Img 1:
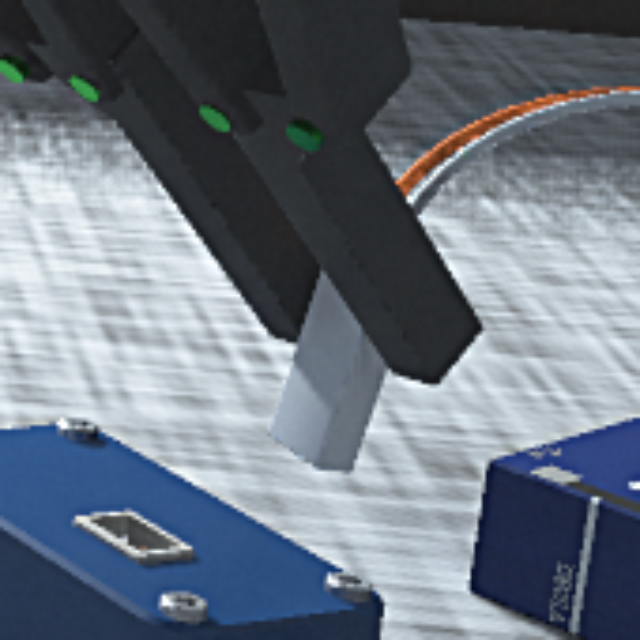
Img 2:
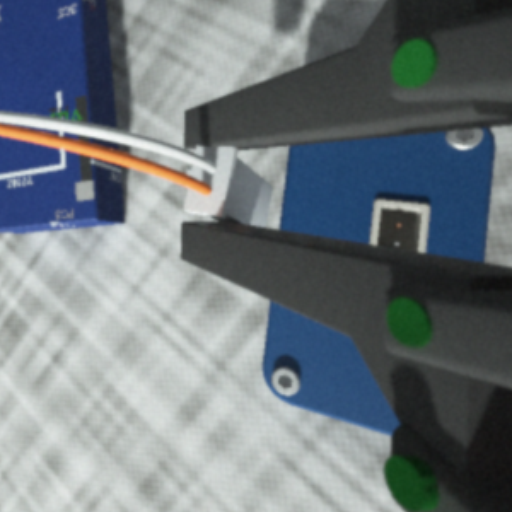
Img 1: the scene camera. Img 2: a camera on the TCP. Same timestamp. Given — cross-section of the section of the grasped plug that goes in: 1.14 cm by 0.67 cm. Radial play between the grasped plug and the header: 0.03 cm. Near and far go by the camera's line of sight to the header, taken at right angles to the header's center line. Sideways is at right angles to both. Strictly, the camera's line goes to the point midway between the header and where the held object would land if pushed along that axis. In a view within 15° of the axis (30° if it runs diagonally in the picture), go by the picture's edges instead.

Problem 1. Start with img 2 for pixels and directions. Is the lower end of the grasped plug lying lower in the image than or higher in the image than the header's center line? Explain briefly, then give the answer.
Tip at [253, 208], header at [398, 234]
Gap along the axis ≈ 9.8 mm
Pushed straight in, it lands at [260, 211]
Its miss has a component of 26.7 px toward the top of the picture
Scale that way ≈ 4.39 px/mm
Offset = 26.7 / 4.39 = 6.1 mm
So: Higher
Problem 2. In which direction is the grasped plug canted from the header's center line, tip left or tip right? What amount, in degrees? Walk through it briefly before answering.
Tip at [253, 208]
20 mm back along its center line: [225, 189]
If it were straight, that would be at [237, 201]
The difference has a component of 11.7 px left
At about 5.33 px/mm, that's 11.7 / 5.33 = 2.2 mm
Its tail end leans asin(2.2 / 20) = 6° that way, so its tip points right
So: Right, 6°
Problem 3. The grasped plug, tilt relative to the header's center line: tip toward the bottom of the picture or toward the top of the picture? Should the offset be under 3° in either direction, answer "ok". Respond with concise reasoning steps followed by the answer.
Tip at [253, 208]
20 mm back along its center line: [225, 189]
If it were straight, that would be at [237, 201]
The difference has a component of 12.1 px toward the top of the picture
At about 5.06 px/mm, that's 12.1 / 5.06 = 2.4 mm
Its tail end leans asin(2.4 / 20) = 7° that way, so its tip points toward the bottom of the picture
So: Down
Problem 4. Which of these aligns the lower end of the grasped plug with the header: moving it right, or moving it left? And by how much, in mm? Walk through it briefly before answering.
Tip at [253, 208], header at [398, 234]
Gap along the axis ≈ 9.8 mm
Pushed straight in, it lands at [260, 211]
Its miss has a component of 135.3 px left
Scale that way ≈ 4.98 px/mm
Offset = 135.3 / 4.98 = 27.2 mm
So: Right, 27.2 mm
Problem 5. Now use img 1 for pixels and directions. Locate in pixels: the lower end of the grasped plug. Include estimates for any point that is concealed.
[309, 453]
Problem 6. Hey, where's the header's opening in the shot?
[134, 532]
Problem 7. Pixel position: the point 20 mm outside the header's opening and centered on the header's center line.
[151, 397]
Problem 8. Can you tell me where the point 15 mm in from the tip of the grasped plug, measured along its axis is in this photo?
[341, 357]
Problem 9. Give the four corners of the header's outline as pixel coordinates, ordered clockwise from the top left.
[86, 518], [128, 513], [183, 547], [140, 552]
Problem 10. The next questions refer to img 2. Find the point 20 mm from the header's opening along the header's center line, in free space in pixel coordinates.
[406, 231]
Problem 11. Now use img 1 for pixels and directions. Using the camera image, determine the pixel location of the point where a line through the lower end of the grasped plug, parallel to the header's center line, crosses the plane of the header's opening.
[300, 517]
